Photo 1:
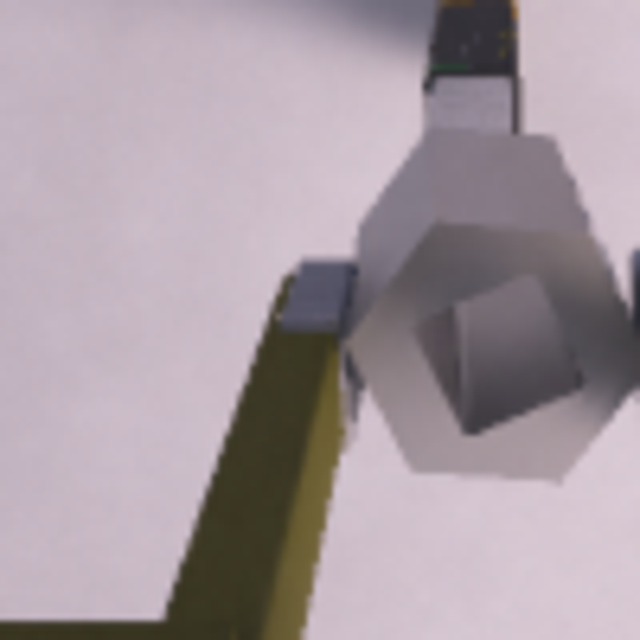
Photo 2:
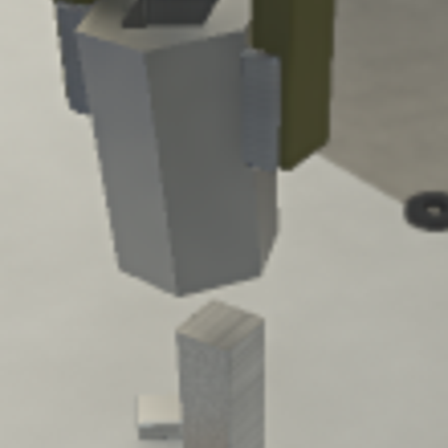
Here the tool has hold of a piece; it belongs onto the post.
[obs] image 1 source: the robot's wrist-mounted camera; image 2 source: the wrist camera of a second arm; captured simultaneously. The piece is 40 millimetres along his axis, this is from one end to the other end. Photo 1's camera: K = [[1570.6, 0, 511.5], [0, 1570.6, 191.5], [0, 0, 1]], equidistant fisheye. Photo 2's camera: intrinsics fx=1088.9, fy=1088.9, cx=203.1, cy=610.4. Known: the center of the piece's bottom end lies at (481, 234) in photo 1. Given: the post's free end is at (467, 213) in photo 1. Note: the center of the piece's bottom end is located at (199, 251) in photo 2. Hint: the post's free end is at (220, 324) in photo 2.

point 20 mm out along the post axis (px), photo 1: (464, 267)
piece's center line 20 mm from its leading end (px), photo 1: (489, 288)
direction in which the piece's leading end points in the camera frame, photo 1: [-0.06, -0.26, 0.96]
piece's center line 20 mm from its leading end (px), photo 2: (186, 141)
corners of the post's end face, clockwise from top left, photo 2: (173, 330), (212, 298), (266, 318), (228, 352)
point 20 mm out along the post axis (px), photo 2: (217, 226)
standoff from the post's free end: 15.8 mm
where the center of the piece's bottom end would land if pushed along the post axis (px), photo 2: (202, 327)
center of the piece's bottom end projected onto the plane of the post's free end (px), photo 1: (483, 194)
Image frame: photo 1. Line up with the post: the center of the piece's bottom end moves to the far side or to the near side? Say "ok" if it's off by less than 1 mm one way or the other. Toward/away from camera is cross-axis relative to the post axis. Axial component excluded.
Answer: far side
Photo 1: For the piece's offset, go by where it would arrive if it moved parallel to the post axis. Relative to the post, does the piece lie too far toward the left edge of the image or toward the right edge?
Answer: It lies too far toward the right edge.
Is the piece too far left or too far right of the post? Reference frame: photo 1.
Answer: right
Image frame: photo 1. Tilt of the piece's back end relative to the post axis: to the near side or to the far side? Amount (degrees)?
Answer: 2.4° to the near side
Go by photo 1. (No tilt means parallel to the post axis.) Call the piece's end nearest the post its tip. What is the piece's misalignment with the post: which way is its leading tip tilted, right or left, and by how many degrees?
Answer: Left, 2.9 degrees
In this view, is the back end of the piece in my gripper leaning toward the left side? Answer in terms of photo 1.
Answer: No
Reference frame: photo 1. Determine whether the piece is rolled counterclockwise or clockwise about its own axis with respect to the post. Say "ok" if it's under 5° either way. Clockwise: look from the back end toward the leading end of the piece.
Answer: counterclockwise
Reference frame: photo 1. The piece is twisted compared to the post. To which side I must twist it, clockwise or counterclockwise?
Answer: Clockwise
